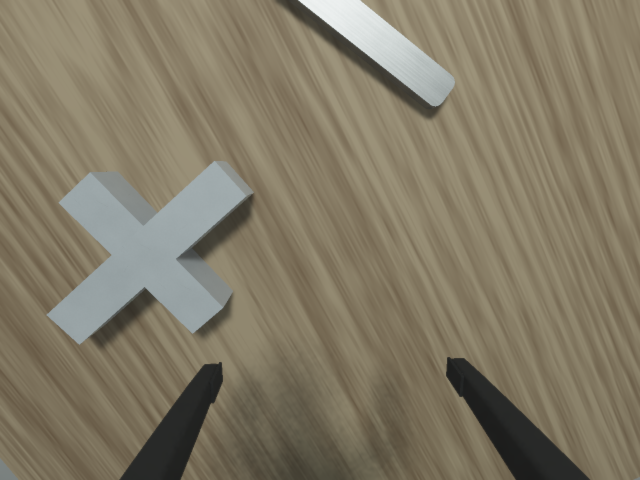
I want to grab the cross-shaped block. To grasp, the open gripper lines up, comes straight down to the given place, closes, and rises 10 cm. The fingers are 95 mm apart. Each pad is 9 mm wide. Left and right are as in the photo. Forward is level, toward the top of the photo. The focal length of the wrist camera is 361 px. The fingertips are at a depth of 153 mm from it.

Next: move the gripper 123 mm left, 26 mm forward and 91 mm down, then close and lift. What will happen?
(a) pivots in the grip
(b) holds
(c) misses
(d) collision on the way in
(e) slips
c

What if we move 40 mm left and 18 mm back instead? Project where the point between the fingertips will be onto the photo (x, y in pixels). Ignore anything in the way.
[243, 409]

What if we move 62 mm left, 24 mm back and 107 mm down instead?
[238, 318]
